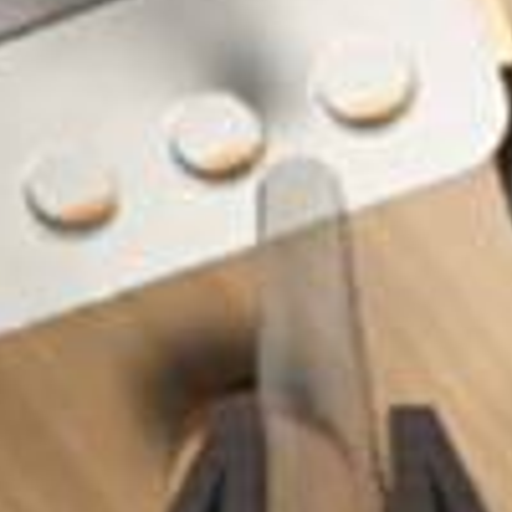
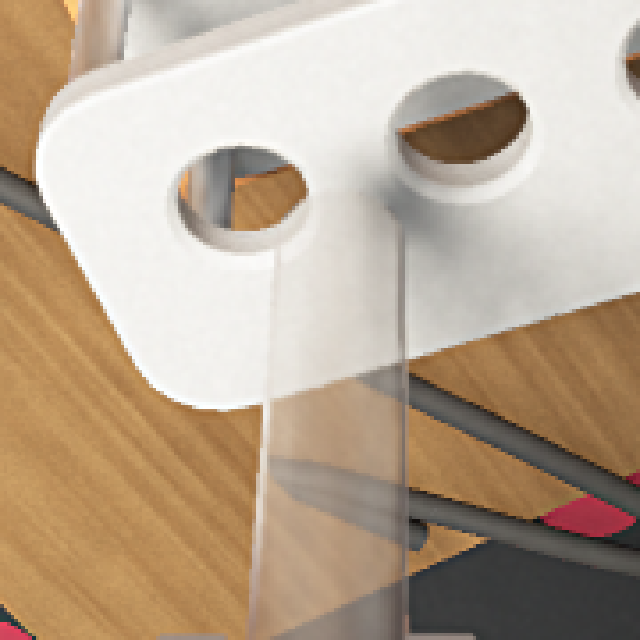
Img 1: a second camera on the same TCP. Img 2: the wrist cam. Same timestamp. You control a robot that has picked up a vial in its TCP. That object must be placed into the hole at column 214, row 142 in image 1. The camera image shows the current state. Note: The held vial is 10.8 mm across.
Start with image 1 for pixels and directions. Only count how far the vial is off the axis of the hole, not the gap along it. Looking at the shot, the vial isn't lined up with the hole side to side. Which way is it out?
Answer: Right

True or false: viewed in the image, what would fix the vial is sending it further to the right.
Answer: False

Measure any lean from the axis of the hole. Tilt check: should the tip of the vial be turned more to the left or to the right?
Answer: right
